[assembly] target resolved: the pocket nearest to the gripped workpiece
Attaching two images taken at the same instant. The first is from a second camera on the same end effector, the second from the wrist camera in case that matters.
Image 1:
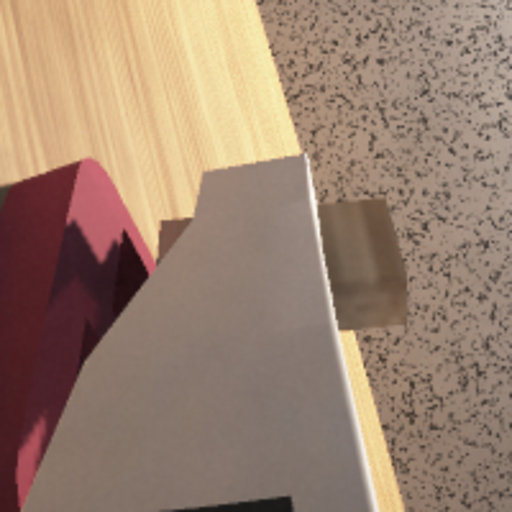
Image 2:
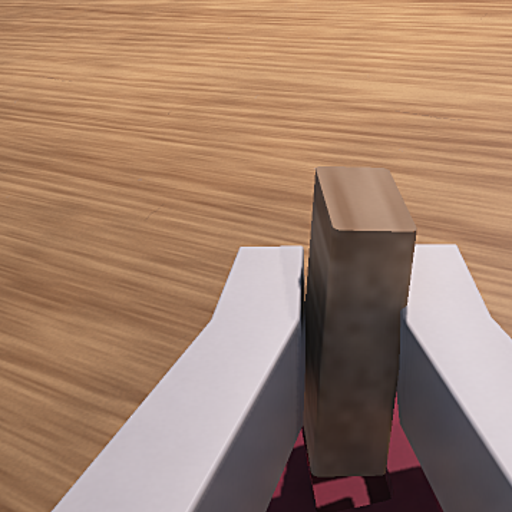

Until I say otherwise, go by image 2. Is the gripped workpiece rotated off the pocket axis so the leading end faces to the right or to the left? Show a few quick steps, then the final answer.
Leading end at x=339, y=429
30 mm back along its center line: x=358, y=247
If it were straight, that would be at x=305, y=251
The difference has a component of 52.1 px to the right
At about 7.4 px/mm, that's 52.1 / 7.4 = 7.0 mm
Its tail end leans asin(7.0 / 30) = 13° that way, so its leading end points to the left
Answer: left

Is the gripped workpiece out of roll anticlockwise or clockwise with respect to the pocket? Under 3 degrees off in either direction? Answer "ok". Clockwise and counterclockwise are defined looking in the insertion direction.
ok

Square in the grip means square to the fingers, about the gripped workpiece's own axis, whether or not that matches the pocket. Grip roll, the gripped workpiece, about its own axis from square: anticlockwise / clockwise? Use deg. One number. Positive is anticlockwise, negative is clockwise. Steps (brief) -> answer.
Across its leading end, its midline runs from x=304, y=429 to x=374, y=428
Square in the fingers, that would run from x=304, y=427 to x=375, y=431
So it's rolled about 7° anticlockwise
Answer: 7

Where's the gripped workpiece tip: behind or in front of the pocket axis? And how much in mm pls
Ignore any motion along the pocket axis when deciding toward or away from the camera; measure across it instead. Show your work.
Image 2: leading end at x=339, y=429, pocket at x=345, y=457
Image 1: leading end at x=162, y=282, pocket at x=132, y=291
Let g be the gap along the axis, d the offset away from image 2's camera, and s the offset to the right in image 2
s ≈ 0.0 mm
In image 2 it looks 4.2 mm out along the axis: 0.78 g + 0.63 d = 4.2
In image 1 it looks -0.1 mm across the axis (down is positive): -0.58 d + 0.81 s = -0.1
Solving: g = 5.2 mm, d = 0.2 mm
Answer: 0.2 mm behind
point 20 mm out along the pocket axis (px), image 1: x=248, y=256
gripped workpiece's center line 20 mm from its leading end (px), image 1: x=286, y=270
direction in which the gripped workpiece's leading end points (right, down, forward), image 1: [-0.99, 0.10, 0.02]
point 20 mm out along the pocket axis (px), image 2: x=323, y=346
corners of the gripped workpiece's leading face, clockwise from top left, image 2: x=297, y=388, x=363, y=388, x=387, y=475, x=311, y=477
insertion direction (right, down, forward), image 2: [0.16, 0.89, 0.43]
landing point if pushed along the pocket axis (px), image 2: x=345, y=457
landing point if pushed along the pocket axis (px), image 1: x=132, y=291
